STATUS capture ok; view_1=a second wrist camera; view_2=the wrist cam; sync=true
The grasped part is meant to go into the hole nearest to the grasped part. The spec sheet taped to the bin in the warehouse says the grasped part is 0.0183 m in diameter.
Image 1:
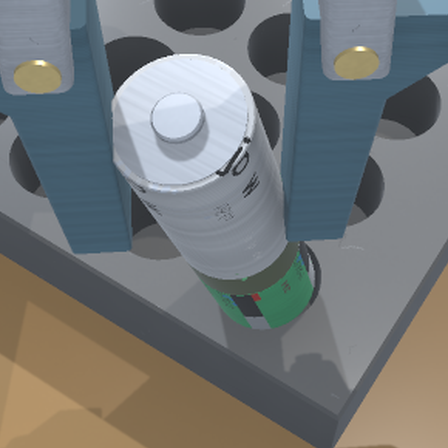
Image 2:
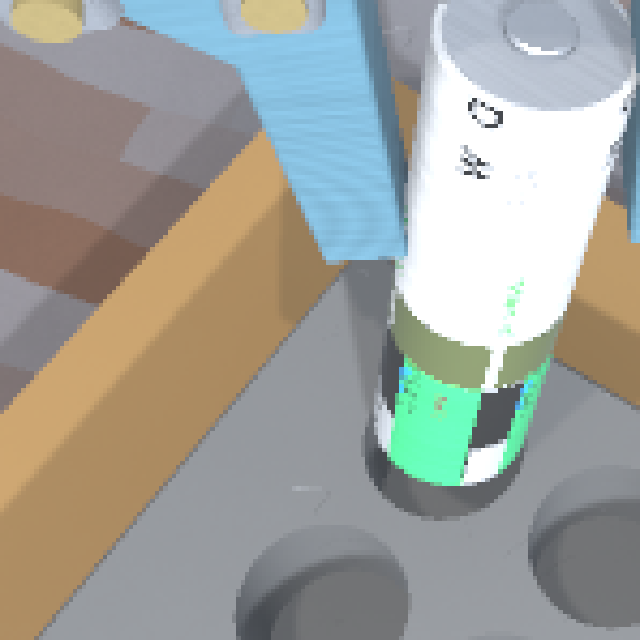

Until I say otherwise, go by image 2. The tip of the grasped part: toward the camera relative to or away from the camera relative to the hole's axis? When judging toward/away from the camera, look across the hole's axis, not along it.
Away

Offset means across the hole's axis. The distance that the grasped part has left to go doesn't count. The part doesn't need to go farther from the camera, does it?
No, it doesn't.

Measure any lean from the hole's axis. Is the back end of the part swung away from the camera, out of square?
Yes

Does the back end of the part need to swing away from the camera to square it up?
No

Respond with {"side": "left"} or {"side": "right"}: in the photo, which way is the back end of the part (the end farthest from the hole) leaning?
{"side": "right"}

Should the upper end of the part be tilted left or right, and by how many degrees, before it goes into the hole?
Left, 12 degrees
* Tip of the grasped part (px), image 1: (264, 280)
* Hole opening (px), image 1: (268, 275)
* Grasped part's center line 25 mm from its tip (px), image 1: (239, 234)
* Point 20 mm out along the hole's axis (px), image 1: (271, 221)
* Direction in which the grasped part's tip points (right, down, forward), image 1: [0.13, 0.32, 0.94]
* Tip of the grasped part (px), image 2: (450, 419)
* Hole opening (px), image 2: (445, 441)
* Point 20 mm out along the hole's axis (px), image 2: (431, 376)
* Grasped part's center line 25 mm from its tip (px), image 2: (478, 302)
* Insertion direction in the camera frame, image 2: [-0.05, 0.47, 0.88]
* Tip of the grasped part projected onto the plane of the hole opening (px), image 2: (452, 425)
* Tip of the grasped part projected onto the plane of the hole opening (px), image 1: (264, 285)
